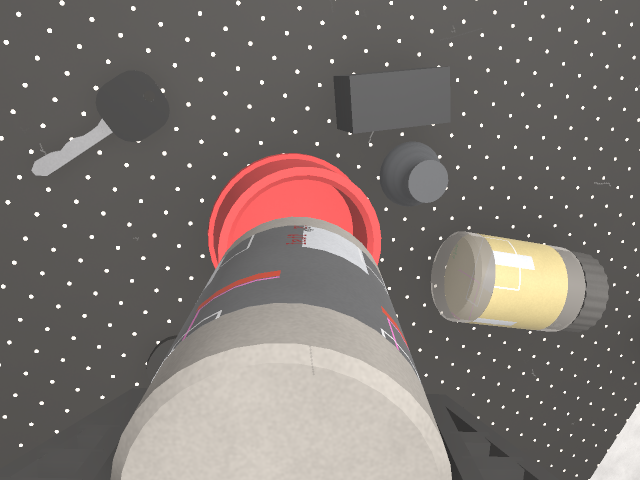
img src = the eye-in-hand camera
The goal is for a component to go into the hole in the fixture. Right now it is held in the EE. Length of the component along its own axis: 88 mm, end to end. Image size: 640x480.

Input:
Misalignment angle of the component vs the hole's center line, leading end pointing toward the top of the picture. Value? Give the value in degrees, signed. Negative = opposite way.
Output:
-2

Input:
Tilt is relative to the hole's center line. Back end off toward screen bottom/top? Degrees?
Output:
Toward screen top, 2°

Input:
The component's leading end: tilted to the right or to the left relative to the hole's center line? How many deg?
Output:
right, 15°

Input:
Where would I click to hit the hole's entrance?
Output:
x=302, y=250

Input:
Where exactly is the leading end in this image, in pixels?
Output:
x=298, y=299

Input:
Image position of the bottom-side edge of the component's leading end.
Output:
x=298, y=371

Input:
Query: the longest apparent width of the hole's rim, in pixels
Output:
140 px

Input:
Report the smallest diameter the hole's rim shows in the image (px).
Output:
130 px

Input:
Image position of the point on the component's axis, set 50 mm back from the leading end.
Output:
x=291, y=381

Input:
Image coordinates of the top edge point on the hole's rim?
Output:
x=302, y=180

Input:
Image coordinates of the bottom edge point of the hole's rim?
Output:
x=303, y=314

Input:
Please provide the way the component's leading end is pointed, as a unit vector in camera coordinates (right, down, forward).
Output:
[-0.01, -0.25, 0.97]

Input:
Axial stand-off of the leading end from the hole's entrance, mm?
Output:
49 mm

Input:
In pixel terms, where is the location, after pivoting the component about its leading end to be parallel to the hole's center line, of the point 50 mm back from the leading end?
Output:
x=349, y=384

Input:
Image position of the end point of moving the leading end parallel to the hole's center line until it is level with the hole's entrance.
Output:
x=269, y=252

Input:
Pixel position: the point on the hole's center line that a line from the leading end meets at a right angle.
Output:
x=339, y=296
